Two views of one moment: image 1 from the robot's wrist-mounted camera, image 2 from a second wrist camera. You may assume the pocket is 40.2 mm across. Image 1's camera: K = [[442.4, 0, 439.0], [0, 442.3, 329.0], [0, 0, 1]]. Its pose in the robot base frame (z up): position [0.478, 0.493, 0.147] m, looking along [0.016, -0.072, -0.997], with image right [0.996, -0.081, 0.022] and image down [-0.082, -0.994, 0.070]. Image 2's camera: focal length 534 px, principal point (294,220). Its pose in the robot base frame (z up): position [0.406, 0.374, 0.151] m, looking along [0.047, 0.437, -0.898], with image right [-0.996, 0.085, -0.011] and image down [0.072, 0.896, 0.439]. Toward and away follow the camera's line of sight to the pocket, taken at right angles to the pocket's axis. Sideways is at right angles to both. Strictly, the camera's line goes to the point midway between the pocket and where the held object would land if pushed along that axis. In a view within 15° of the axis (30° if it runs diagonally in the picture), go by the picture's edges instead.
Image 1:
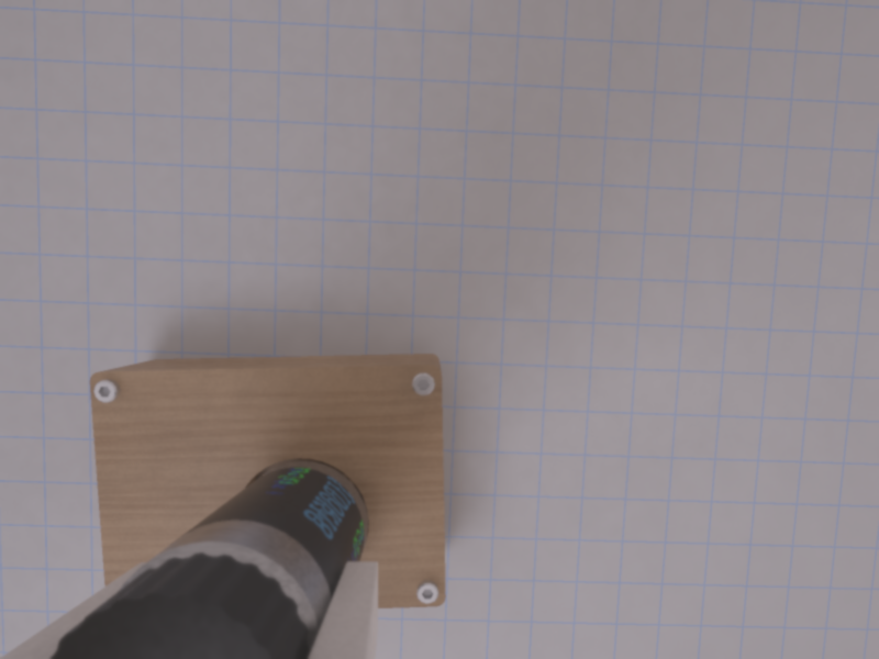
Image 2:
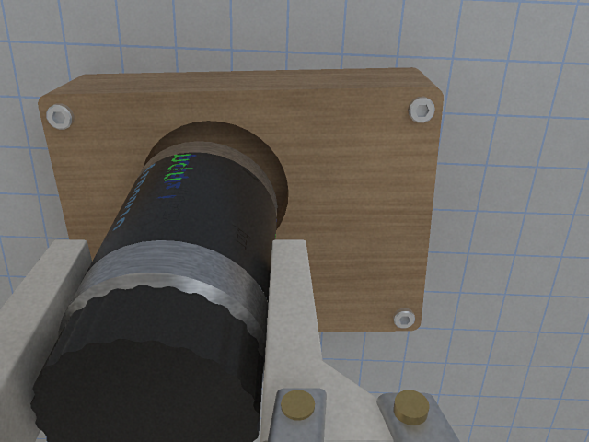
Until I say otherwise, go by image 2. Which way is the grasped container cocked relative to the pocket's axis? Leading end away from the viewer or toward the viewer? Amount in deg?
toward, 5°
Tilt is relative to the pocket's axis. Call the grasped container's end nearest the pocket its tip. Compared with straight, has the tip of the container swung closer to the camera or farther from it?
closer
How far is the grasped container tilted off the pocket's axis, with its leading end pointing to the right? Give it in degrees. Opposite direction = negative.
-3
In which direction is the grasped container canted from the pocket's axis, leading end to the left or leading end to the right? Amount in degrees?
left, 3°
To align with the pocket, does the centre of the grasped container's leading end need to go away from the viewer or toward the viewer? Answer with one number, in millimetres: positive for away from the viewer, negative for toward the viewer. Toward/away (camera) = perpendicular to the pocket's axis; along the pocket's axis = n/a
-2.0
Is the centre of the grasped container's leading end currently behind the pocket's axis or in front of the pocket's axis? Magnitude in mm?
behind, 2.0 mm
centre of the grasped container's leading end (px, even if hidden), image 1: (304,524)
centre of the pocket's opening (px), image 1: (301,523)
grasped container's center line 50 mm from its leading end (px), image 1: (221,637)
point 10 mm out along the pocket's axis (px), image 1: (291,541)
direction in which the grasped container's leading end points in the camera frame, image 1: [-0.01, 0.04, 1.00]
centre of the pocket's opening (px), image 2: (214,193)
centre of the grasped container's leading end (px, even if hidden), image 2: (206,203)
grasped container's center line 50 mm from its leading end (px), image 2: (170,337)
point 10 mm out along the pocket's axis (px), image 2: (209,208)
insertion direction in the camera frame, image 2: [0.01, -0.44, 0.90]
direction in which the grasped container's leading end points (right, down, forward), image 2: [0.00, -0.53, 0.85]
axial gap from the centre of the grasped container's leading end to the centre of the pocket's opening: 3.6 mm
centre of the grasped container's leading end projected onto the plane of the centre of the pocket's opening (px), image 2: (209,198)
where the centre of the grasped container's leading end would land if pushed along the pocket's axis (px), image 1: (307,518)
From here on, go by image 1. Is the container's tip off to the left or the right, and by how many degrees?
The right, 4°
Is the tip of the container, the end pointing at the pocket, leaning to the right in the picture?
Yes
